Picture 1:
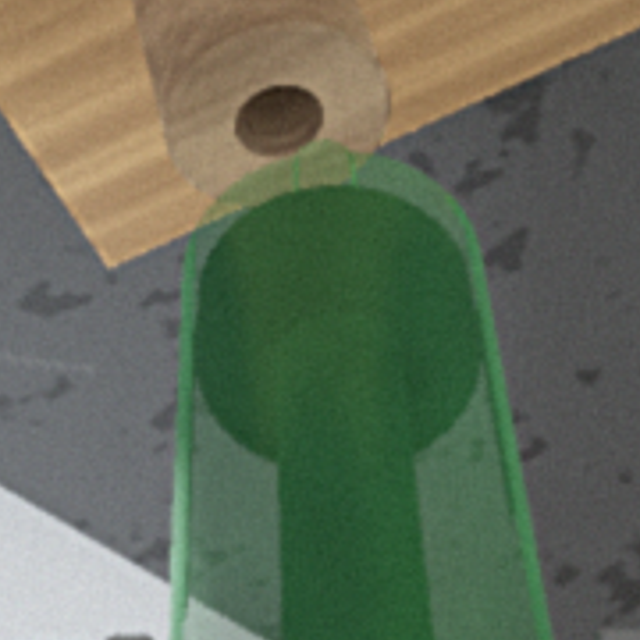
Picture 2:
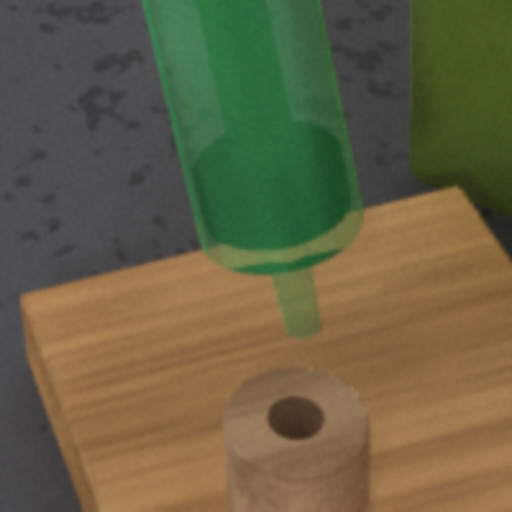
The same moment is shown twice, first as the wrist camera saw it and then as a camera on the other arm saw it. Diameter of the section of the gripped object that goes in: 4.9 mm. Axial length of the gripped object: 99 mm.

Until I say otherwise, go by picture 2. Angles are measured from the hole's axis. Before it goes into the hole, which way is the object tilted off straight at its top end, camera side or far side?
Far side
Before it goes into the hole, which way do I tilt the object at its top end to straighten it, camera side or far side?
Camera side
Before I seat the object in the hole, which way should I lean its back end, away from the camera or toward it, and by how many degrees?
Toward the camera, by 9 degrees.
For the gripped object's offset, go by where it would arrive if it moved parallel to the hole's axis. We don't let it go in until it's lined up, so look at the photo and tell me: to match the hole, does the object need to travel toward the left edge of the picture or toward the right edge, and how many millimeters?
Toward the left edge, 1.2 mm
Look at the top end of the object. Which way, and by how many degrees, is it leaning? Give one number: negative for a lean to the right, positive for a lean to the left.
+9°
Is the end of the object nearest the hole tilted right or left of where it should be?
right
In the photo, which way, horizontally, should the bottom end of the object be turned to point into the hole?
Left
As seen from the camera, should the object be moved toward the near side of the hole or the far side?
near
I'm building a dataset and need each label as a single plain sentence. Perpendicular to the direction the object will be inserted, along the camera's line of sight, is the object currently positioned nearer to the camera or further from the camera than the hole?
It is positioned further from the camera.
